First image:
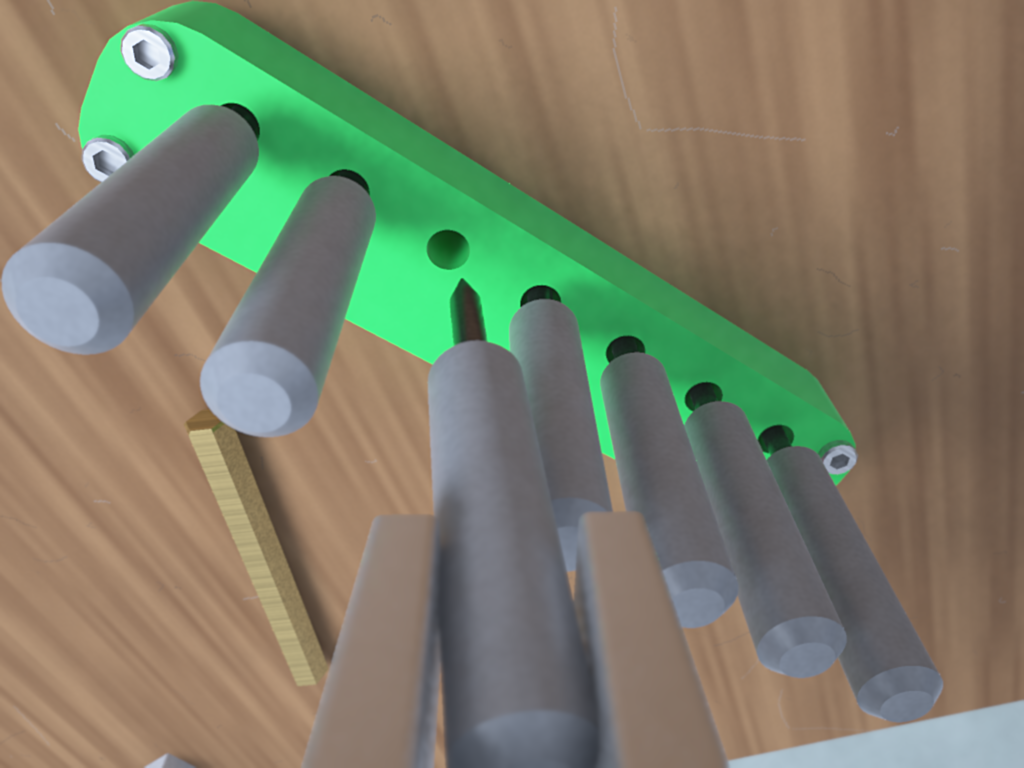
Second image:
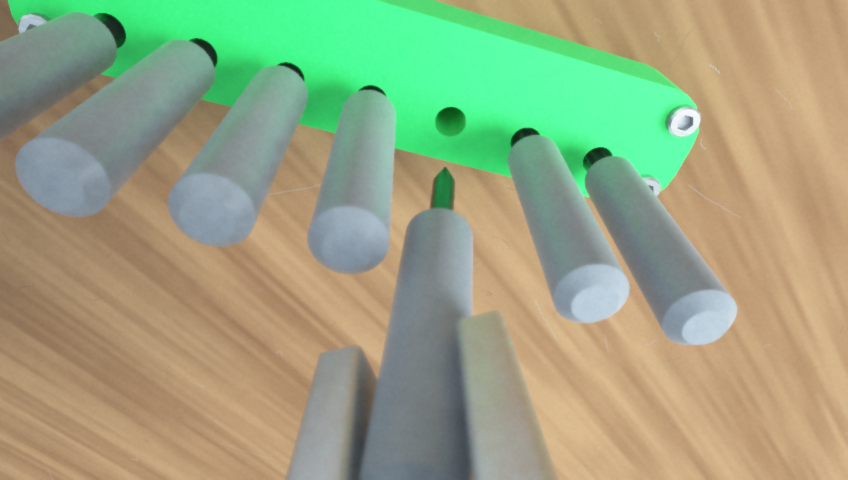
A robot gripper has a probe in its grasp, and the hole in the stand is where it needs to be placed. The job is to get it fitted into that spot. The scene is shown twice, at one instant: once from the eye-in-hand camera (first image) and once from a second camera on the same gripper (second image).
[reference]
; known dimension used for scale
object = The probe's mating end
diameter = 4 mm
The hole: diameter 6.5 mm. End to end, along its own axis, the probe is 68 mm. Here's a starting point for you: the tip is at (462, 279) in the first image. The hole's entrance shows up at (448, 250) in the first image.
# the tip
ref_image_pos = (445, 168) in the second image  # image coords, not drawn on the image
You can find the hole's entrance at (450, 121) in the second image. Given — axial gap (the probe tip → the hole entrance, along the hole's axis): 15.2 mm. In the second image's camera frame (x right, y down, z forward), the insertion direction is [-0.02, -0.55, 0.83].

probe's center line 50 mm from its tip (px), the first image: (500, 566)
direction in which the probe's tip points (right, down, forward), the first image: [-0.11, -0.57, 0.81]
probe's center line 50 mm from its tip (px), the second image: (426, 364)
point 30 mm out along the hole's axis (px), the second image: (461, 191)
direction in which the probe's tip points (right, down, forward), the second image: [0.07, -0.55, 0.83]
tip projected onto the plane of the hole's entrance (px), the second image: (441, 135)
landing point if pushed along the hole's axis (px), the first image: (465, 234)
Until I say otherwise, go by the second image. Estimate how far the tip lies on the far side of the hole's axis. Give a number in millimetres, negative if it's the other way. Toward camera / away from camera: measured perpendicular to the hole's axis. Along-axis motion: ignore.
2.8
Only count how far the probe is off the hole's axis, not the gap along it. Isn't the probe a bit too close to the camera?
No
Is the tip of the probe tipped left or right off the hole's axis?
right
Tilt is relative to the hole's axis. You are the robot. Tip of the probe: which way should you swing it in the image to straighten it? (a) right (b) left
b
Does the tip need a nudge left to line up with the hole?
no
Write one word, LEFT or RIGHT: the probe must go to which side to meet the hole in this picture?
RIGHT
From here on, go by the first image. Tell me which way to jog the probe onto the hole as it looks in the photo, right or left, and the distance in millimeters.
Left, 2.3 millimeters
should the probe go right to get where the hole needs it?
no
